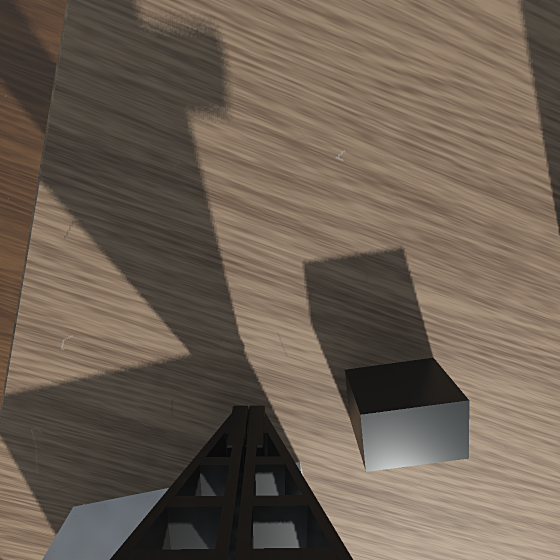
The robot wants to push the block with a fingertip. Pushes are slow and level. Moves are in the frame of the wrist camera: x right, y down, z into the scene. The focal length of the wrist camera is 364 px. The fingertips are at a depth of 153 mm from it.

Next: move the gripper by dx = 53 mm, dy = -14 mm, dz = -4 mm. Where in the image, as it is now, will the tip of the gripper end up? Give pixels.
[378, 394]

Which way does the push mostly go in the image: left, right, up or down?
right

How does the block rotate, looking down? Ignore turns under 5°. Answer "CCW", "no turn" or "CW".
CW
